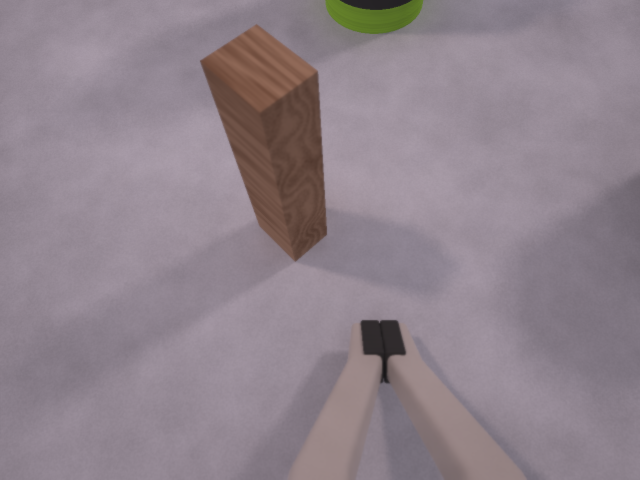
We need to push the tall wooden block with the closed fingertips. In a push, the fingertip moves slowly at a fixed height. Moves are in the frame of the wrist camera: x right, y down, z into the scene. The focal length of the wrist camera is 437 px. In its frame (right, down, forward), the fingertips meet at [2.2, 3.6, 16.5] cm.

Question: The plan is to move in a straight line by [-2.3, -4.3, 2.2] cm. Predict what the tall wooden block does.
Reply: It slides, and turns counterclockwise by about 15° (seen from above).
